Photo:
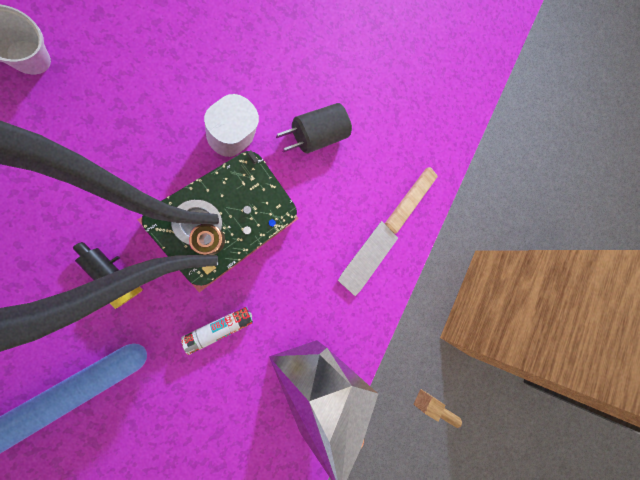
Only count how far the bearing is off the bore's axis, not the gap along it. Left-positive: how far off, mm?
-7.6 mm
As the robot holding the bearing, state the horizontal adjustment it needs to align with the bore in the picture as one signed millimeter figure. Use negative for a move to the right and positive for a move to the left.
+7.6 mm
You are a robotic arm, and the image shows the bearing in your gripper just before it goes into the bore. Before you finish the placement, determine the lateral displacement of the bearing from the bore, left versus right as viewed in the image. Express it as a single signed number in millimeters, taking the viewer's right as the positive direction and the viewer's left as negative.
+7.6 mm
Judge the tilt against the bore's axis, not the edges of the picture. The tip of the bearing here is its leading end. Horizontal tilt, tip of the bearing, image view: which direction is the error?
Right
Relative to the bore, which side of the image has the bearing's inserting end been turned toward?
Right
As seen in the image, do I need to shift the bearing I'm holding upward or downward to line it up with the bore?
upward
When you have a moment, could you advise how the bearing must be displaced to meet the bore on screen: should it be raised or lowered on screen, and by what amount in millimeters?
Raised, 11.3 mm
